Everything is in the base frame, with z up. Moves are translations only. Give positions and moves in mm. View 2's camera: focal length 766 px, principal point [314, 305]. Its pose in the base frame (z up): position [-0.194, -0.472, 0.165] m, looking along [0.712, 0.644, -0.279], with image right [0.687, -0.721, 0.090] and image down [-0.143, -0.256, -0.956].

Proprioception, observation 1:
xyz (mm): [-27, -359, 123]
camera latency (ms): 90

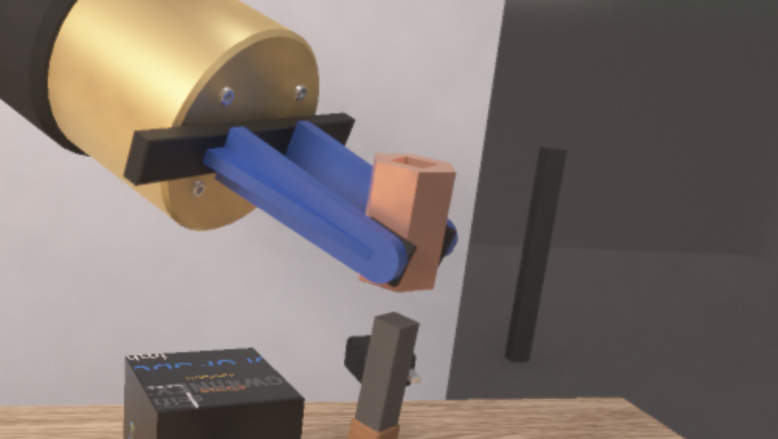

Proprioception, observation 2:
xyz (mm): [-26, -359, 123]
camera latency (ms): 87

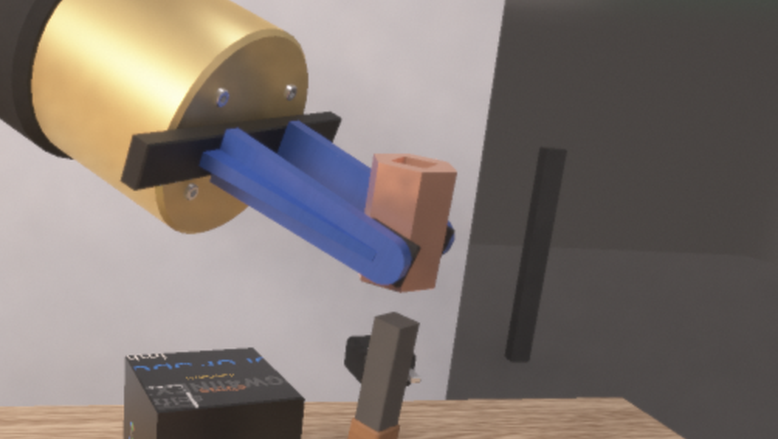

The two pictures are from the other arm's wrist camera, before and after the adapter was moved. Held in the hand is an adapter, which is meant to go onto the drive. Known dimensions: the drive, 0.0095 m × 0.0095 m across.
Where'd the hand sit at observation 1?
[-27, -359, 123]
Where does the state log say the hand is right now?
[-26, -359, 123]
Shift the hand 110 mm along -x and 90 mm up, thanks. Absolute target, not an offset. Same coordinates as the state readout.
[-136, -359, 213]
